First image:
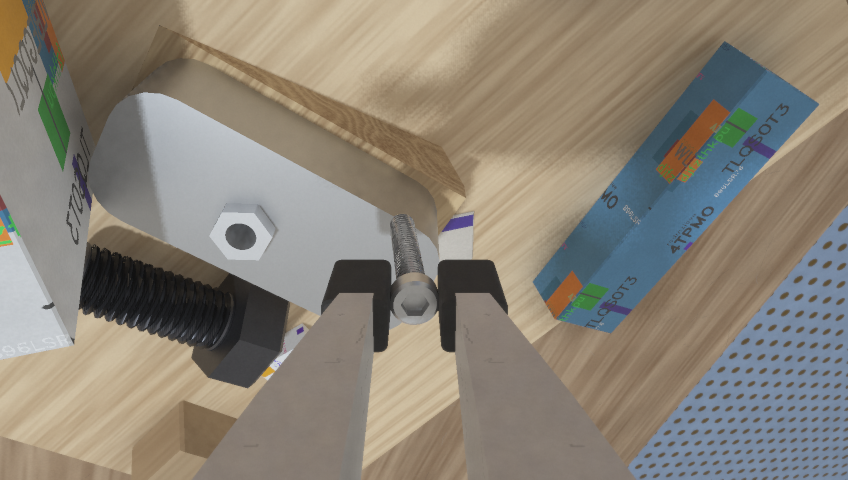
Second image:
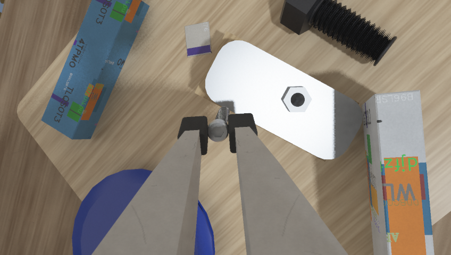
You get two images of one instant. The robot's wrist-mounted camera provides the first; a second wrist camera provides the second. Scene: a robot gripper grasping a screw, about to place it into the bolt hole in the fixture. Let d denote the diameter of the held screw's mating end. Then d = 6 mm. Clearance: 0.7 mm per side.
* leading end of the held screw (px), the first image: [402, 224]
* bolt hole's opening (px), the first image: [240, 236]
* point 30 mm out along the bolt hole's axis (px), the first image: [208, 311]
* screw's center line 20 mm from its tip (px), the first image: [407, 260]
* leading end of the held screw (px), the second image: [224, 111]
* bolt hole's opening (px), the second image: [297, 99]
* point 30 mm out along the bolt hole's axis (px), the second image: [311, 104]
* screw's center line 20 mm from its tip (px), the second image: [221, 120]
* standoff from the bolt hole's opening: 1 mm
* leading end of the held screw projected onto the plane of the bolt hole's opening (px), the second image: [224, 111]
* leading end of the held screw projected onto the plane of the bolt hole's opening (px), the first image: [402, 223]

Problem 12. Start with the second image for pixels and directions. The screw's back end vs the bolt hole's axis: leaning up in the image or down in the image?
down

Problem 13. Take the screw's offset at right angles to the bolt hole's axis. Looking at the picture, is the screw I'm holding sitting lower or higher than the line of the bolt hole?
lower

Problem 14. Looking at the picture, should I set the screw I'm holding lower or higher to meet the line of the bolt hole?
higher

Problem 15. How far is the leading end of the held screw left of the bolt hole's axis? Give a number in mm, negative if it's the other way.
38

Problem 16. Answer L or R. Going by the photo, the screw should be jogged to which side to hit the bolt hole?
R
